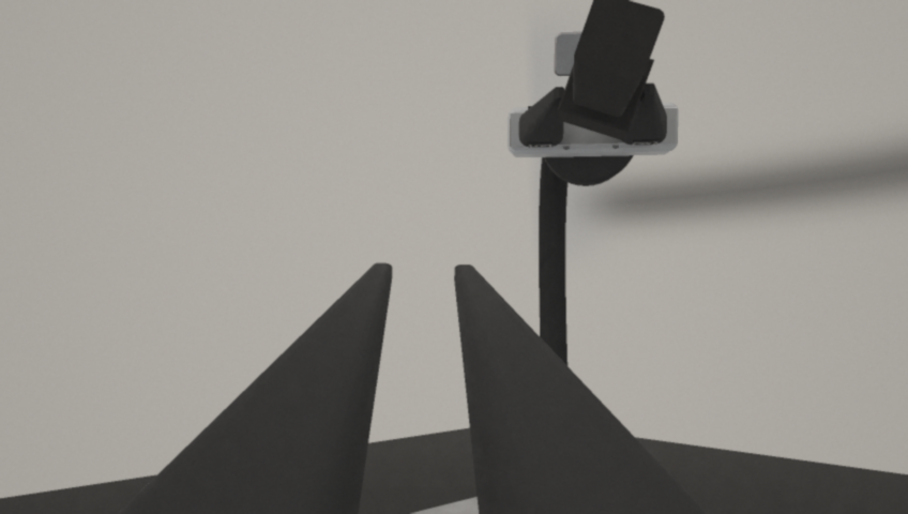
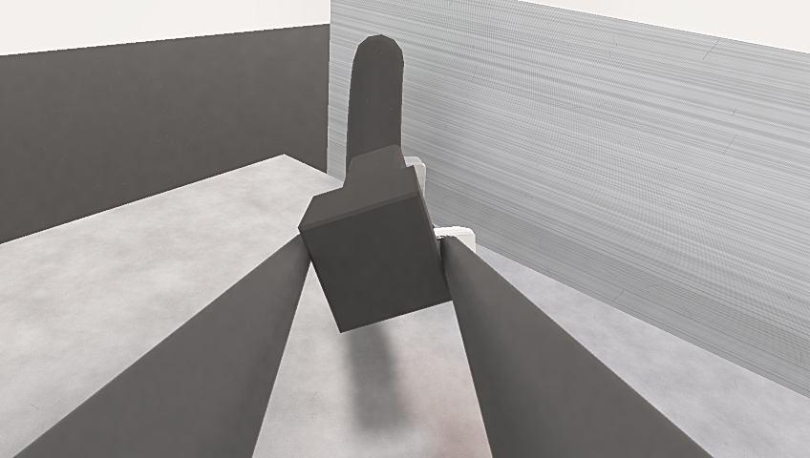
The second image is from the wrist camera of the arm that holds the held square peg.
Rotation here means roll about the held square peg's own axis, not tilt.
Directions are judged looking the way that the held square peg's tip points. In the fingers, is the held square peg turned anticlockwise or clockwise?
anticlockwise

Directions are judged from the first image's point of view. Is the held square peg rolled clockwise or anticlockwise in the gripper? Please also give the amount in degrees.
19 degrees clockwise

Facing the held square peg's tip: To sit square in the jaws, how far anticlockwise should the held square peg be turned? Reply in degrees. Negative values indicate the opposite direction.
+19
